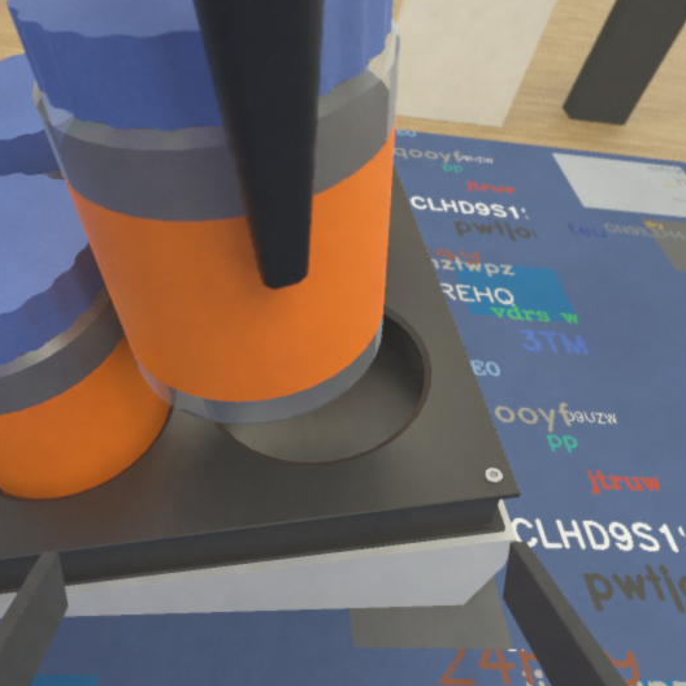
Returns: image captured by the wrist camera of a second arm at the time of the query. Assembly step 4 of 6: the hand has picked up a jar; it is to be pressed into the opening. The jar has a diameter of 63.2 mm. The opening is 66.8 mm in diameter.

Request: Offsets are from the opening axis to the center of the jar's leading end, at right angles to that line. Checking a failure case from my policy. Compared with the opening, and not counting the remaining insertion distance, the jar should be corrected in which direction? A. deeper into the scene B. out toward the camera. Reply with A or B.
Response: A
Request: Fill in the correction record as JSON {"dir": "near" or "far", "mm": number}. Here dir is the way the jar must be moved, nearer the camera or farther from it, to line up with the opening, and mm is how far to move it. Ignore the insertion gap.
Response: {"dir": "far", "mm": 11.7}
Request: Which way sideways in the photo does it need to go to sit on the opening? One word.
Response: right
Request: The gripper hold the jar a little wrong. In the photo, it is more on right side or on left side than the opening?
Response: Left side
